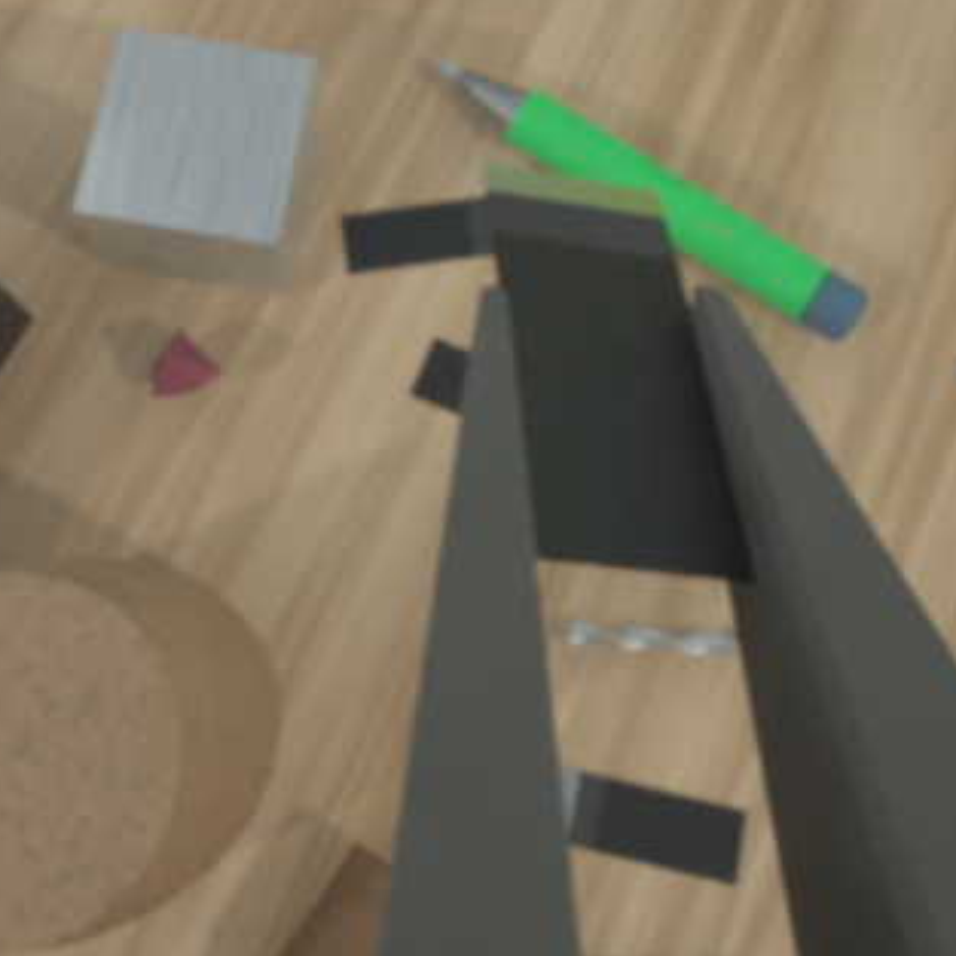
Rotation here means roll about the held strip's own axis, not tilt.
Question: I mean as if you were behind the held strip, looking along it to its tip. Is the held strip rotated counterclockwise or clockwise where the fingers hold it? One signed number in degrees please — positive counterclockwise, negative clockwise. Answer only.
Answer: -12
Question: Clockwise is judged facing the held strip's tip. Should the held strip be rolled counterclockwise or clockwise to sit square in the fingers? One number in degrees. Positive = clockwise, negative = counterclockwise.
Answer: 12
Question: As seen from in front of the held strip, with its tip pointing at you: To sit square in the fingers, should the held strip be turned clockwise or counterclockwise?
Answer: Clockwise
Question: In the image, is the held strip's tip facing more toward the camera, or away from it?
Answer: Away
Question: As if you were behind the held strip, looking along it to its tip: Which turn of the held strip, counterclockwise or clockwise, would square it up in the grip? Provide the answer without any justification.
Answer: Counterclockwise
